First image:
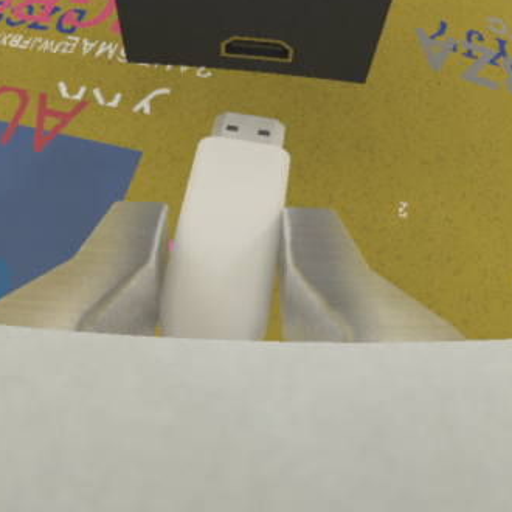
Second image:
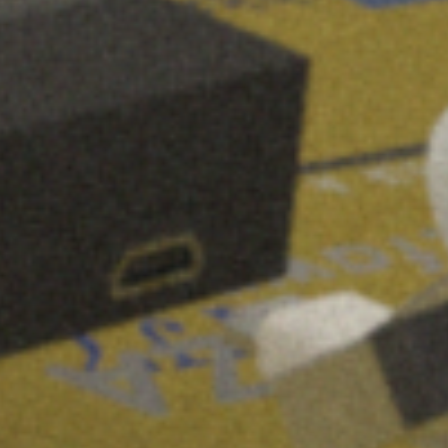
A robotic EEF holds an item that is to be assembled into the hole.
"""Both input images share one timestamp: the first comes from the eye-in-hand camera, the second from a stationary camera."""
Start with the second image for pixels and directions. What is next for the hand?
Tilt the item's back end 3° down in the image and 6° farther from the camera, pivoting on its leading end. Then push it straight in.
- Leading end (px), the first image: (250, 122)
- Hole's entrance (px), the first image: (257, 48)
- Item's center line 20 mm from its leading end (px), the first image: (234, 204)
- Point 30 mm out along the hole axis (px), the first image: (246, 160)
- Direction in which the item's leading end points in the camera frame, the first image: [0.16, -0.84, 0.52]
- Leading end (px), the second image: (262, 316)
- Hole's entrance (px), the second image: (157, 264)
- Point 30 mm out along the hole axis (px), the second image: (308, 341)
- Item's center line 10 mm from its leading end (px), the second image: (310, 337)
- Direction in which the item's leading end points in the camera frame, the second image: [-0.53, -0.30, 0.80]
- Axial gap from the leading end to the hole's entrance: 20.9 mm
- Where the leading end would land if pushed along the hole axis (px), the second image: (157, 263)
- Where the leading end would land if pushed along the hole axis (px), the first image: (257, 48)
